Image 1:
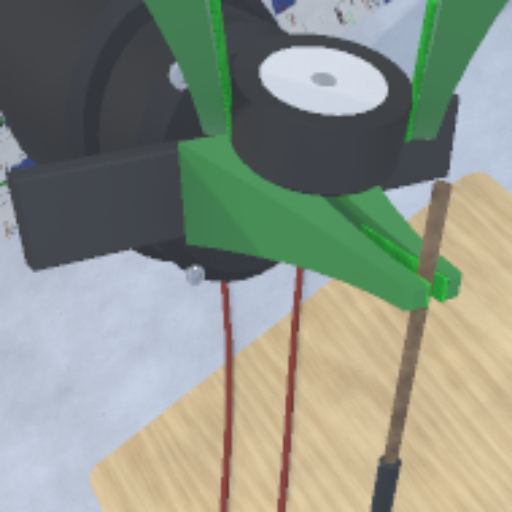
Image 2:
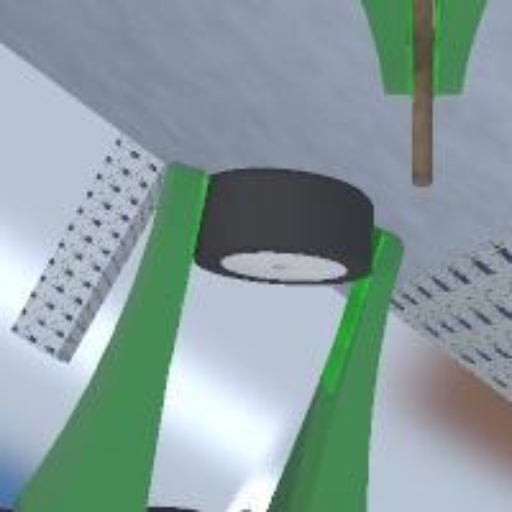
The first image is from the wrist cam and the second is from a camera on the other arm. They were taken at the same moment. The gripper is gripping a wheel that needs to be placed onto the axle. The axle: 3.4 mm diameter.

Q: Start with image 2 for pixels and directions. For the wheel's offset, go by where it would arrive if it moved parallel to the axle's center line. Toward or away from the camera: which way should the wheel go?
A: Away from the camera

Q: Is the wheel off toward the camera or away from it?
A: toward

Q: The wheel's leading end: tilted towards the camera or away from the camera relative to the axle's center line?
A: towards

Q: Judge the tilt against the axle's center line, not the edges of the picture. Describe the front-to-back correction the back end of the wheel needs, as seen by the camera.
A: Leaning toward the camera

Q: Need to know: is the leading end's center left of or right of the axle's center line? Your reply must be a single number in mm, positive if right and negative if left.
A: -22.6

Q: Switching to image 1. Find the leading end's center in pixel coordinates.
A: [315, 148]

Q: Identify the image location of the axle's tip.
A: [442, 185]

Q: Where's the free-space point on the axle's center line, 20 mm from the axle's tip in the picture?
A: [467, 51]

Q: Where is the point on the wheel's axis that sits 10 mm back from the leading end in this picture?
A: [323, 82]

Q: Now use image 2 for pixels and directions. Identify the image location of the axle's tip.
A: [422, 182]

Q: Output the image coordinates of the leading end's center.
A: [284, 197]

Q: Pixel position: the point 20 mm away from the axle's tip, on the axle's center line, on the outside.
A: [420, 303]

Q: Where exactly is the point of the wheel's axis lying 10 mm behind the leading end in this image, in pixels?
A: [284, 264]

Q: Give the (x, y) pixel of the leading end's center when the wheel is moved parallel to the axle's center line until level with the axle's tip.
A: [284, 156]

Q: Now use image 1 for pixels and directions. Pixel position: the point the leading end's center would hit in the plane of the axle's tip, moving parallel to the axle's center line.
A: [312, 188]

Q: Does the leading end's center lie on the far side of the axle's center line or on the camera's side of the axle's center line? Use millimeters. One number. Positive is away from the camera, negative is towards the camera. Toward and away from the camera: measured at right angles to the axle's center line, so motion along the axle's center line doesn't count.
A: -6.9

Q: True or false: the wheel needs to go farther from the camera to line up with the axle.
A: True
